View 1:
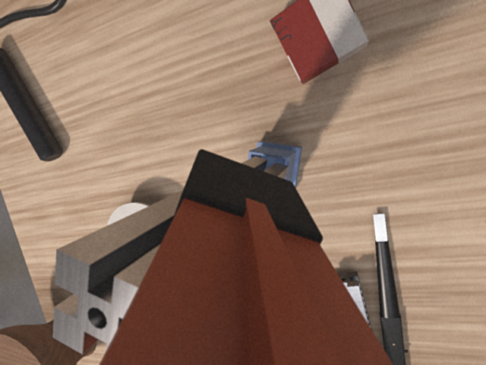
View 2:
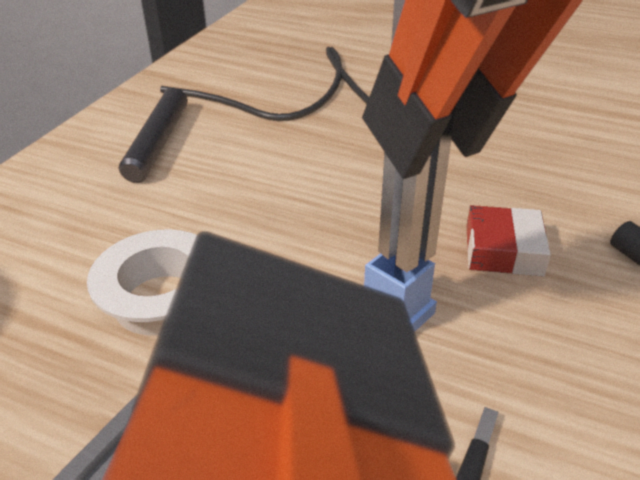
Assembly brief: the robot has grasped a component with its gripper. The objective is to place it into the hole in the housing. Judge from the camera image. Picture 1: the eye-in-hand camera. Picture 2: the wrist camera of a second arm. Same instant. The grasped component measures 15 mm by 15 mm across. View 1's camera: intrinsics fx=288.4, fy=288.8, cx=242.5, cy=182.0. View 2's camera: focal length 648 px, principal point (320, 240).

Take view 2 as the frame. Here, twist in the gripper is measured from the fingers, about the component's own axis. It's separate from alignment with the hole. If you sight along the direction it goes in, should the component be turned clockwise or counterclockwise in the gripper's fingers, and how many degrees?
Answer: Clockwise, 9.1 degrees

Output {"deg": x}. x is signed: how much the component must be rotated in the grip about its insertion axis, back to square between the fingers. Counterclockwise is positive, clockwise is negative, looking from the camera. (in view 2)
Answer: {"deg": -9.1}

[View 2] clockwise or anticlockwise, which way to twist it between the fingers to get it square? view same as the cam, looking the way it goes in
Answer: clockwise

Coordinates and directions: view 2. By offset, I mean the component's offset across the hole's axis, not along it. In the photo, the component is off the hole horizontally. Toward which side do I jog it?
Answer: The left side

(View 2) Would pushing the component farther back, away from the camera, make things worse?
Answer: No

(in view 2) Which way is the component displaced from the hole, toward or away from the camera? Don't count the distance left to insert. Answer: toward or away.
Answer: toward

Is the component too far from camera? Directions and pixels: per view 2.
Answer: No

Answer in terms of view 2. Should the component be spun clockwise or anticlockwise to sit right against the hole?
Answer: anticlockwise

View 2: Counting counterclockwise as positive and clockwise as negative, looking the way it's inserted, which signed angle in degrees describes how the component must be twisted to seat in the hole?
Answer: 7.5°
